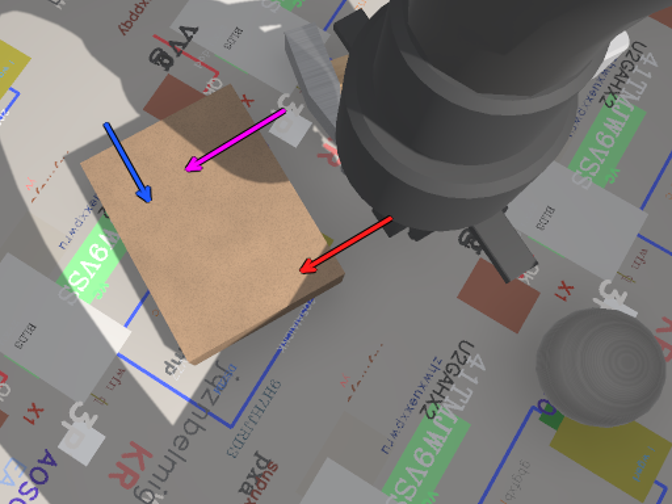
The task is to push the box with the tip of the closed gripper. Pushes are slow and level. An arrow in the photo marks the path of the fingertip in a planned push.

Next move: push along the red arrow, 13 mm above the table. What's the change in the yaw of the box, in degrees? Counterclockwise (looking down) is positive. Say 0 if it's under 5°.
-13

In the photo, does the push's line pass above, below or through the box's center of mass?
Below it

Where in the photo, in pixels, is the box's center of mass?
(212, 223)

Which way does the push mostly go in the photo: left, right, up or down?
left
